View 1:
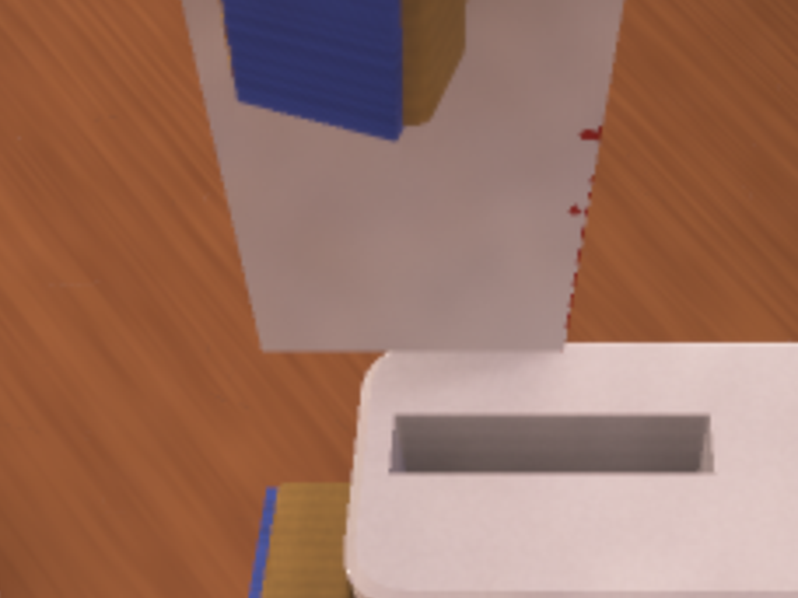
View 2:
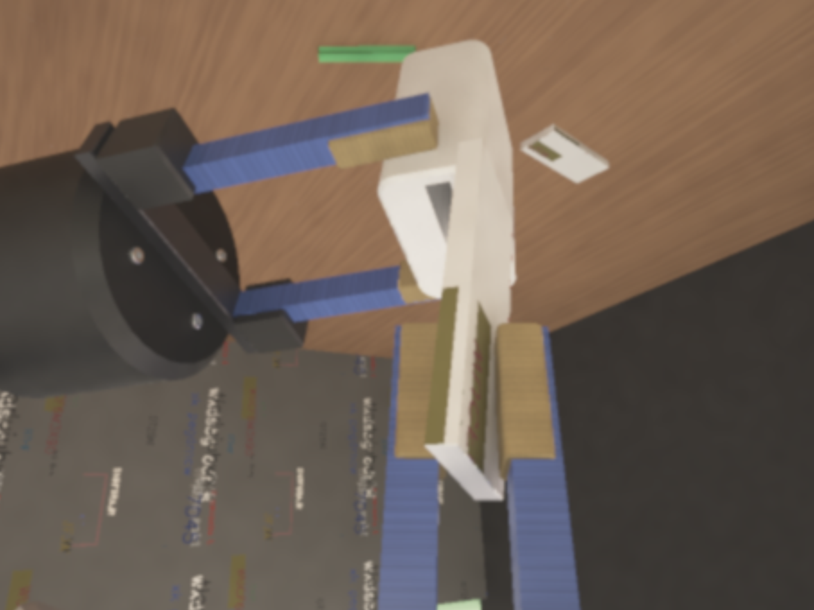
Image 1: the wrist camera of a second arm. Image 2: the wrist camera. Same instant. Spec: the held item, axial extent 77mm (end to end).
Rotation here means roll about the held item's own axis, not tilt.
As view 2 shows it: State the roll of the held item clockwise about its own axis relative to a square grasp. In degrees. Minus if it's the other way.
-18.6

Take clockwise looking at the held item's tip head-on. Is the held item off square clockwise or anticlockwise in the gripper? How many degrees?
18.6° clockwise

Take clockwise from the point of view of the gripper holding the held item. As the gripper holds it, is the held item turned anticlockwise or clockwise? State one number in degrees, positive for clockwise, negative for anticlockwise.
-18.6

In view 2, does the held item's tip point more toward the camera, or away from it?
away
